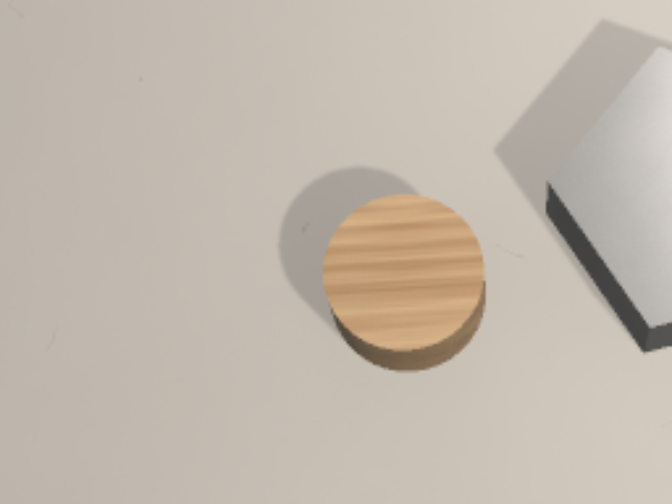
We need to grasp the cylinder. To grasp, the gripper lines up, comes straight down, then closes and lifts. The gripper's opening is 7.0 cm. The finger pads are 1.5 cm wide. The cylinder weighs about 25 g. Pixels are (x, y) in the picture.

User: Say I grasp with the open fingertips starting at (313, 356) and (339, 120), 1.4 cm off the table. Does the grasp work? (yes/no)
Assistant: no
